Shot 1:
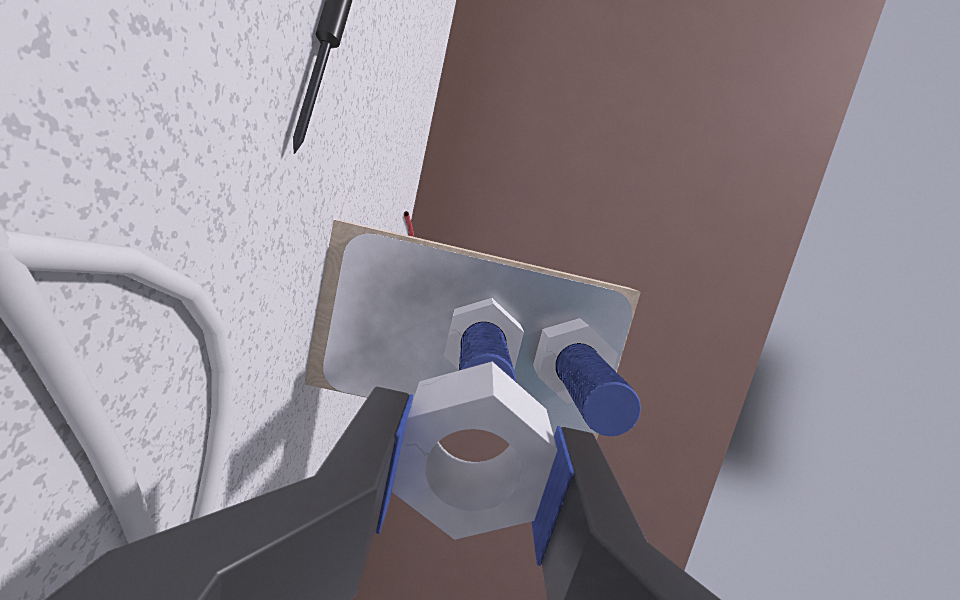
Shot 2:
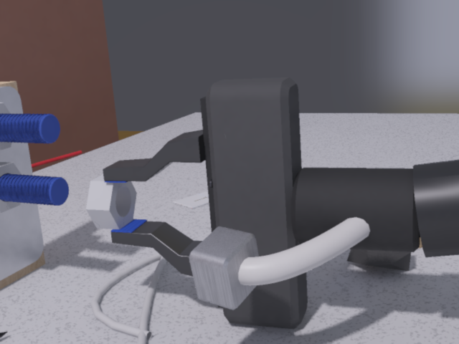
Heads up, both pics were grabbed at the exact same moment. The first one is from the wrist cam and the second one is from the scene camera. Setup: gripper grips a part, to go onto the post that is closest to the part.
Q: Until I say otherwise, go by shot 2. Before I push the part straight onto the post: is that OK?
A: No. Tilt the part's back end 2 deg down in the image and 6 deg toward the camera, pivoting on its leading end. Move the part 3.7 mm up in the image and 1.8 mm toward the camera. Then guide it straight on.
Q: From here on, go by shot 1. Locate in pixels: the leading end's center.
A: (474, 427)
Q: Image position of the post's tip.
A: (487, 382)
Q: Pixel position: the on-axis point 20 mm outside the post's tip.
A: (489, 407)
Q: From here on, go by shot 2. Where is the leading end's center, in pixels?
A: (100, 200)
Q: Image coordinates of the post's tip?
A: (60, 191)
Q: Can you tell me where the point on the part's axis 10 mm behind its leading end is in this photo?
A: (114, 200)
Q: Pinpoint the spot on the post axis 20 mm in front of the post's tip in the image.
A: (83, 193)
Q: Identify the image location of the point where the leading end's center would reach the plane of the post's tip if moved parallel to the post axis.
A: (61, 197)
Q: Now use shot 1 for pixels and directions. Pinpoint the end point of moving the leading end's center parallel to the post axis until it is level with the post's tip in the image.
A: (474, 381)
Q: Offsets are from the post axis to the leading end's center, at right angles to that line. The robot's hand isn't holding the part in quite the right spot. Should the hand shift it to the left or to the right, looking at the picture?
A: It should shift it to the right.
